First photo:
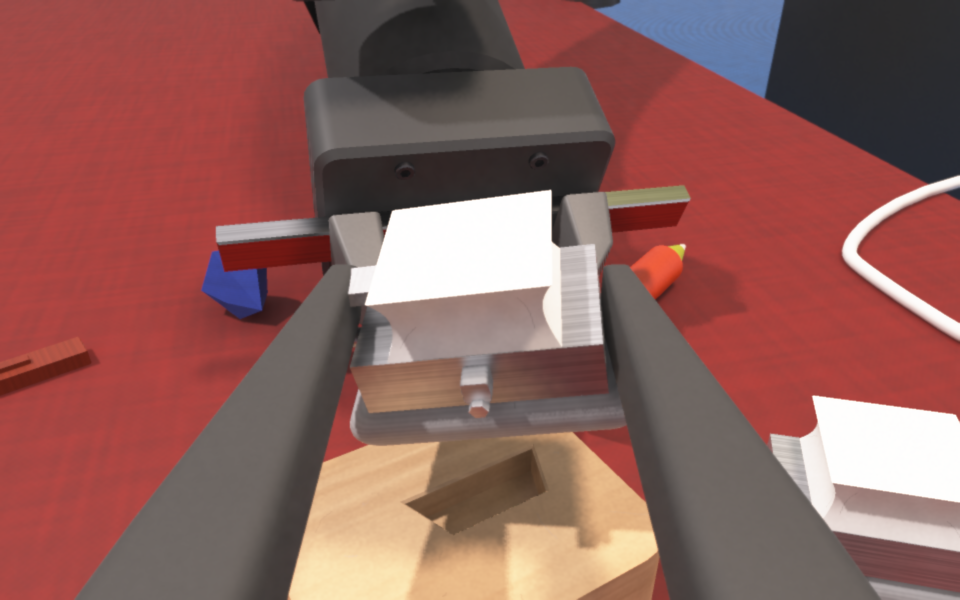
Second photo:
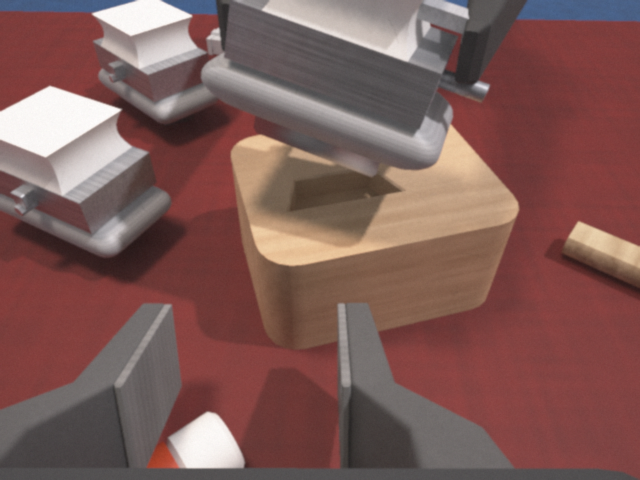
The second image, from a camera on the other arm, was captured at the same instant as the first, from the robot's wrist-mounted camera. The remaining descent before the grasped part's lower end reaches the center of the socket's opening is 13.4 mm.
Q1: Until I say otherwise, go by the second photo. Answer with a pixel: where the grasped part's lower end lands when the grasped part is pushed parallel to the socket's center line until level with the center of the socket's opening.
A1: [319, 195]
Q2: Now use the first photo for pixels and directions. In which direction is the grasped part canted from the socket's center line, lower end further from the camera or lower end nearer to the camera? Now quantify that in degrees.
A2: 7° further
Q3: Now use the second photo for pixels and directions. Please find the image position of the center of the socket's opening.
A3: [340, 186]
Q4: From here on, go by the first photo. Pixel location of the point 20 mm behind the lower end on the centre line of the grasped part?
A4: [485, 329]
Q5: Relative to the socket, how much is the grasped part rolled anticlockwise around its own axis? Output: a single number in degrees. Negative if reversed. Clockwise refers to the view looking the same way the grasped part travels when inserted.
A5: -36
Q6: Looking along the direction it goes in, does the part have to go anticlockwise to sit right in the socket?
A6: Yes
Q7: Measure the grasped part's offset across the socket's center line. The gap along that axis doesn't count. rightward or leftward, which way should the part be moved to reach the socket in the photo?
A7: leftward
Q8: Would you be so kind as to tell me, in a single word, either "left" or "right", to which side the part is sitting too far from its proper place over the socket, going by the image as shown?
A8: right
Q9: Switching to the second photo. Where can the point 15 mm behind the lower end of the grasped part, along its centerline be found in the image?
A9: [338, 76]
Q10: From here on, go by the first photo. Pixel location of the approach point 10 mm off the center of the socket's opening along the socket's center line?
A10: [485, 449]
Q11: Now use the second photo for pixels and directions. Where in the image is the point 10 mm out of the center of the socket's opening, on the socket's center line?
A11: [342, 149]
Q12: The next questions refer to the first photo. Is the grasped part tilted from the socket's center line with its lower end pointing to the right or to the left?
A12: Right
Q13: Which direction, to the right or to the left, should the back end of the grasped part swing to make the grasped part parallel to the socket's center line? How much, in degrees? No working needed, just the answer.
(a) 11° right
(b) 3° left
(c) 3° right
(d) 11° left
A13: a
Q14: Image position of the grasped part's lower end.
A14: [506, 415]
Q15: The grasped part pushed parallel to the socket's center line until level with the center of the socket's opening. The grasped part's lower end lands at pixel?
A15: [505, 472]
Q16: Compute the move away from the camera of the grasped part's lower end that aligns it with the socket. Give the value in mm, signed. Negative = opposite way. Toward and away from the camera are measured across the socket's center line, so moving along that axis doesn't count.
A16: -4.7
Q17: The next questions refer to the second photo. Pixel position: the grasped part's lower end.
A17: [320, 144]
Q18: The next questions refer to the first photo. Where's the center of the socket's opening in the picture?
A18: [485, 491]
